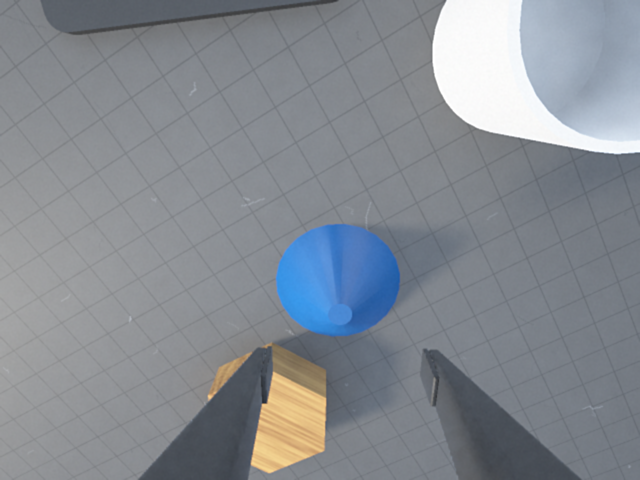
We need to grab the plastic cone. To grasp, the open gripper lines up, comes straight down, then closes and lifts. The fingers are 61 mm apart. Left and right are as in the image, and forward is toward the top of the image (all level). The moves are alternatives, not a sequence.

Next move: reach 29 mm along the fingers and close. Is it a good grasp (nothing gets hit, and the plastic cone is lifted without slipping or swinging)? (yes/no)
no

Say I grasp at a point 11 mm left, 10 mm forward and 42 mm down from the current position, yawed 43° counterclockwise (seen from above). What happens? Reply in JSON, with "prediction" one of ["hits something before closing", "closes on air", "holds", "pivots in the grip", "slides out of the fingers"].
{"prediction": "slides out of the fingers"}

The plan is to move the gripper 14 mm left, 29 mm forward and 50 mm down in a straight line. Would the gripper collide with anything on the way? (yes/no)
no

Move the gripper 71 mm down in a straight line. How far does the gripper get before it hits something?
About 64 mm
